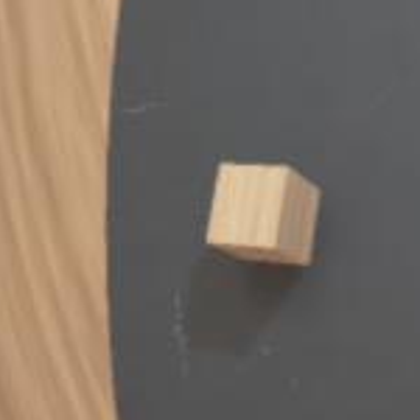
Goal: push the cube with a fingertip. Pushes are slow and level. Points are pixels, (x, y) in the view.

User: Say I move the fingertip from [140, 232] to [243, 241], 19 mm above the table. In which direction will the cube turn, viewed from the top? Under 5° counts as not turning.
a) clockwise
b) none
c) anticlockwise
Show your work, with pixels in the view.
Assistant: In the view, it goes mostly right.
The center of mass is at [264, 215]. Projected to the push's height, it's at [254, 209].
The push's line passes below the center of mass.
Pushing right, below the center of mass, turns it counterclockwise.
Answer: c
